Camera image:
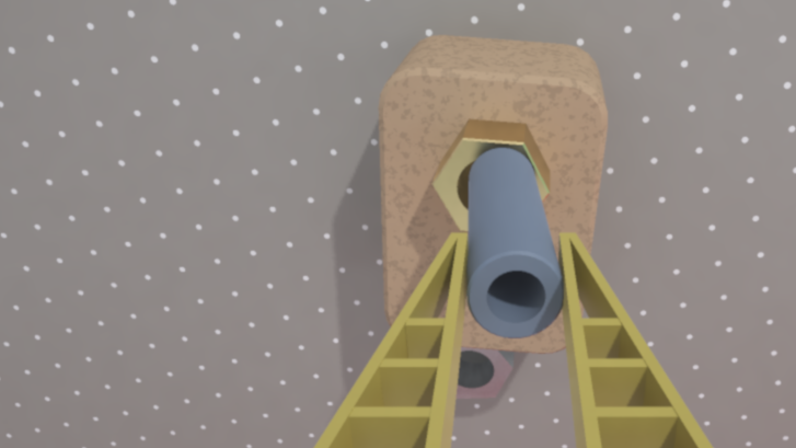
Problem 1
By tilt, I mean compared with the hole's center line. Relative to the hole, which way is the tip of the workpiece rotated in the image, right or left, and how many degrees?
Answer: Left, 5 degrees
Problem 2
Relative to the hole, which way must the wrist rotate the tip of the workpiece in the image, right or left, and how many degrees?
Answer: Right, 5 degrees
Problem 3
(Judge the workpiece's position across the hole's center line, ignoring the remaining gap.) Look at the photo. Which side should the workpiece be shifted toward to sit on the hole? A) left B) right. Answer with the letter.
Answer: A
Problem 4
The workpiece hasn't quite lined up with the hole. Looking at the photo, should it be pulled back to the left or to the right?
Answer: It should be pulled back to the left.
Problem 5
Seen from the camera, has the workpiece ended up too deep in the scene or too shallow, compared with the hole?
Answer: Too shallow
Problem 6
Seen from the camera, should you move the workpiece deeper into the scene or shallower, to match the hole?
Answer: Deeper
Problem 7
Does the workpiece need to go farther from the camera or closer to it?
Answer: Farther from the camera, by 4 mm.
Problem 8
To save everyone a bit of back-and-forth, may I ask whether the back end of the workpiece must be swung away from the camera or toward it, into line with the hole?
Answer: Away
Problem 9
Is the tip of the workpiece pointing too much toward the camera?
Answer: No
